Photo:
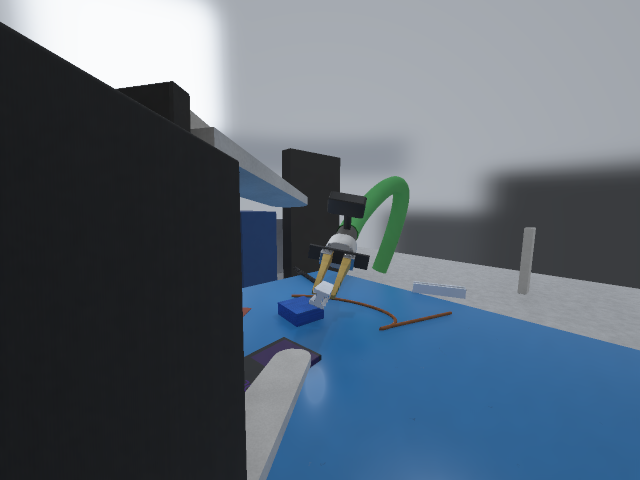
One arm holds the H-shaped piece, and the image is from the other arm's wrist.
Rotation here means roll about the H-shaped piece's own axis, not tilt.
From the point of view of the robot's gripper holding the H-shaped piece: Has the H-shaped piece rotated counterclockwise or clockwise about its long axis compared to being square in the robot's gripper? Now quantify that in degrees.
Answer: Counterclockwise, 10°
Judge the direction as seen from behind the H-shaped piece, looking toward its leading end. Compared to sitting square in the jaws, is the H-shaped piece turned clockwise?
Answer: No
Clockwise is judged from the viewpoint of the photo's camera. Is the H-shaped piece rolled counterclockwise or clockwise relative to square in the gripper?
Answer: Clockwise
